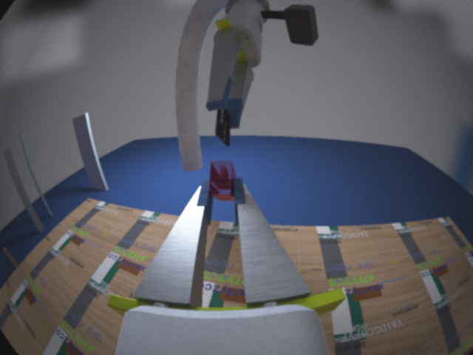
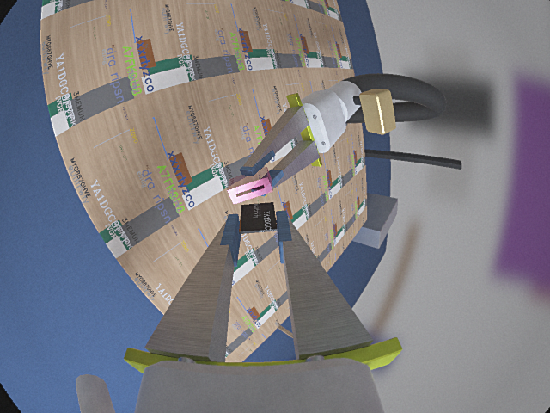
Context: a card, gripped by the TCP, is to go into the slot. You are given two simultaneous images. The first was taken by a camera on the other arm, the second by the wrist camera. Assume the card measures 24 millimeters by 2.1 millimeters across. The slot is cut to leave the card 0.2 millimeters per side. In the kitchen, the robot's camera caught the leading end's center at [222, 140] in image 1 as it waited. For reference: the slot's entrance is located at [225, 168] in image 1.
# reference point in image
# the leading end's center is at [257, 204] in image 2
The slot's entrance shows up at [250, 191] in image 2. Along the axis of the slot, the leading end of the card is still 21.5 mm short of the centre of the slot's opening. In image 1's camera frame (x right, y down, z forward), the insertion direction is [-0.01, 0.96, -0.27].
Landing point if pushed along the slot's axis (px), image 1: [221, 165]
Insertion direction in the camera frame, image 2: [-0.11, -0.52, 0.85]
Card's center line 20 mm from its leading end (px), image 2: [257, 220]
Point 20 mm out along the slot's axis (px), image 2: [249, 203]
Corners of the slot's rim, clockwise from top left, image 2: [236, 194], [263, 185], [264, 187], [237, 196]
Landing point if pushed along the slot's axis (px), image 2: [257, 190]
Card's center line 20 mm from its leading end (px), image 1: [224, 120]
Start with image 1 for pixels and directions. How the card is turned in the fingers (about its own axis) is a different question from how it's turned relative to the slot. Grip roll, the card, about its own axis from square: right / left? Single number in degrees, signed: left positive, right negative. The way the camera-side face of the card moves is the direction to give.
0
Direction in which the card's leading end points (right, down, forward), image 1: [-0.01, 0.96, -0.27]
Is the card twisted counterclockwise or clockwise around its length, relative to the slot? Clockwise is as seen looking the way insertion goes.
Clockwise
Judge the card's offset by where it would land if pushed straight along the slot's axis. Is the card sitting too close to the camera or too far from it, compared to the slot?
Too close
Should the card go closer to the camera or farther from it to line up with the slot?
Farther
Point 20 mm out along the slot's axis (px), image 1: [226, 145]
